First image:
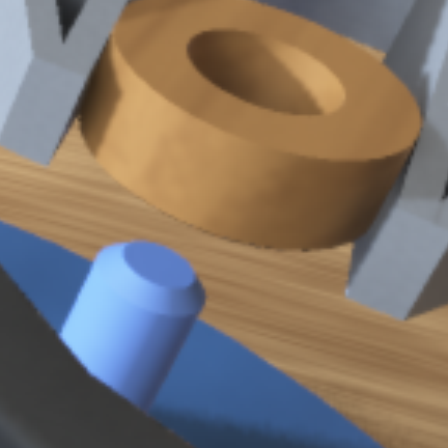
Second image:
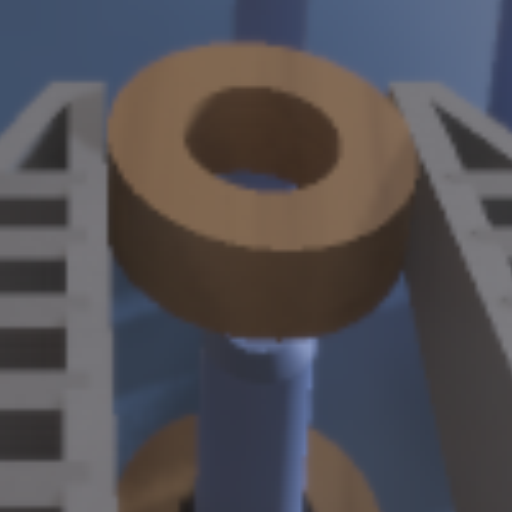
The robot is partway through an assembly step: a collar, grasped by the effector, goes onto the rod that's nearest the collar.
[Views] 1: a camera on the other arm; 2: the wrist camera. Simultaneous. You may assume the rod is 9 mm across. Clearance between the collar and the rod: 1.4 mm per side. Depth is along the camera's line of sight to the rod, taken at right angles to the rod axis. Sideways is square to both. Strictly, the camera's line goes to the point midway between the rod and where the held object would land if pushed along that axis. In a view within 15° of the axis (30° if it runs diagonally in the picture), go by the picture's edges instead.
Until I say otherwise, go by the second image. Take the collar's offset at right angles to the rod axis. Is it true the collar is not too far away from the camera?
Yes

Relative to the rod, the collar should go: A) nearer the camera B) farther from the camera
B

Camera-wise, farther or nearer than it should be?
Nearer

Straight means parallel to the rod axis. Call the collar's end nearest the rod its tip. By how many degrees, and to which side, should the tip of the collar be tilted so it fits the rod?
2° to the right

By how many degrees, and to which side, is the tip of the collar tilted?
2° to the left

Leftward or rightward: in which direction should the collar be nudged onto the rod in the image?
Rightward

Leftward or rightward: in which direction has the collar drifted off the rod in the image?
Leftward
